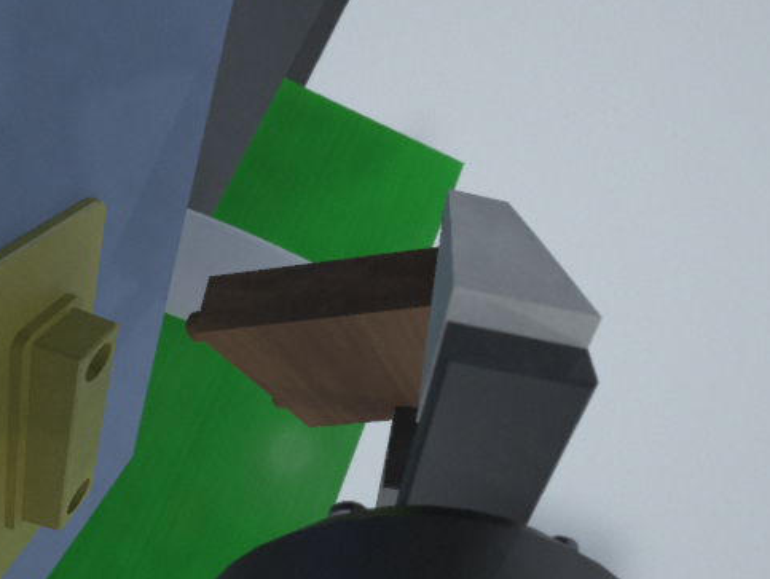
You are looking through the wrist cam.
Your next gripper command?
Swing the gripped part's tail end 21.3° toward the bottom of the picture and 28.2° further from the camera, pivoting on its leading end. Roll it 25.9° clockwise, as seen from its tail end. Shift the gripped part 23.4 mm toward the bottom of the picture and 19.6 mm nearer to the camera. Then push it straight in.
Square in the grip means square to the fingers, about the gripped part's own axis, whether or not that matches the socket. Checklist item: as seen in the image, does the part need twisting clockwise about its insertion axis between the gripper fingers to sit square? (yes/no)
Yes
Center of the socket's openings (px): (87, 435)
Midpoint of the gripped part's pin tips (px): (240, 366)
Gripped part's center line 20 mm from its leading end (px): (317, 358)
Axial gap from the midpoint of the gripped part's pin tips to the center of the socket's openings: 18.0 mm
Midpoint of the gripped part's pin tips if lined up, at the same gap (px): (181, 465)
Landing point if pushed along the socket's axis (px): (167, 339)
